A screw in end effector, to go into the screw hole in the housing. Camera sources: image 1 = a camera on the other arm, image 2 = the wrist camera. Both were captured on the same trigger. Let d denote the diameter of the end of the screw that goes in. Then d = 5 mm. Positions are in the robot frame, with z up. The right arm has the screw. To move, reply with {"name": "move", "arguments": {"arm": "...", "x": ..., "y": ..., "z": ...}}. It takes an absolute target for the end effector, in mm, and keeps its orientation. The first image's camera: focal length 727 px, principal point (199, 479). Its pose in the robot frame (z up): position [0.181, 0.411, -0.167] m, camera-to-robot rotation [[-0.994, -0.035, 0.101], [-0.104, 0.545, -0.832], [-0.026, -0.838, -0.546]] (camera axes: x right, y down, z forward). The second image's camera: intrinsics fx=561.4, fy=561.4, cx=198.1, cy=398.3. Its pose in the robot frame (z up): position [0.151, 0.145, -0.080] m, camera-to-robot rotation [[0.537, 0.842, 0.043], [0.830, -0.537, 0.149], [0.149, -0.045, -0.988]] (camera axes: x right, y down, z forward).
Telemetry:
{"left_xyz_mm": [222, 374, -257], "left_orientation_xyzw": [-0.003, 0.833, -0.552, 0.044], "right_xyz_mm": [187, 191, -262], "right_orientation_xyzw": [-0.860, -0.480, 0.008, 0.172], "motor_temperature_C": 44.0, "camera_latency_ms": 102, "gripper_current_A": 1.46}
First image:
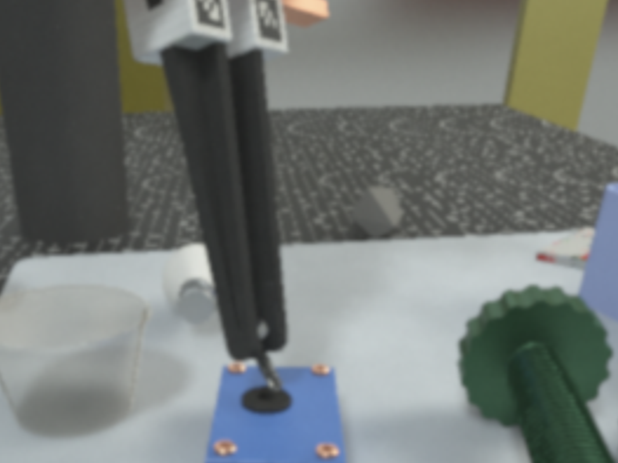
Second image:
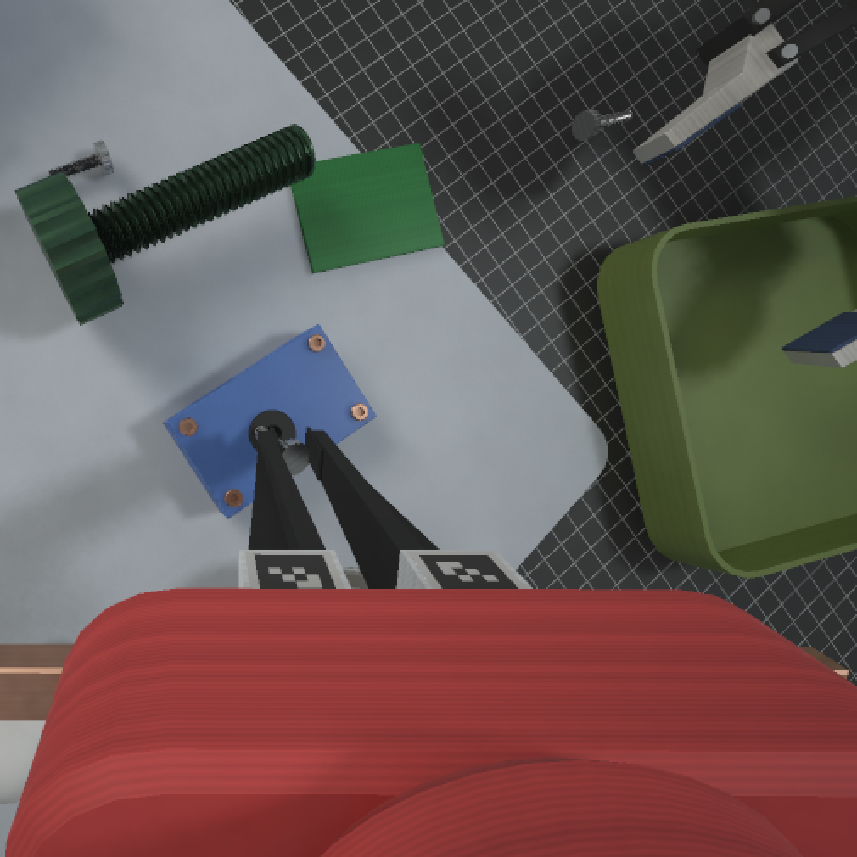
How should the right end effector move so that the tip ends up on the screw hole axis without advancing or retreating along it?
{"name": "move", "arguments": {"arm": "right", "x": 190, "y": 195, "z": -262}}
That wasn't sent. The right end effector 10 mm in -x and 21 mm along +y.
{"name": "move", "arguments": {"arm": "right", "x": 177, "y": 212, "z": -262}}
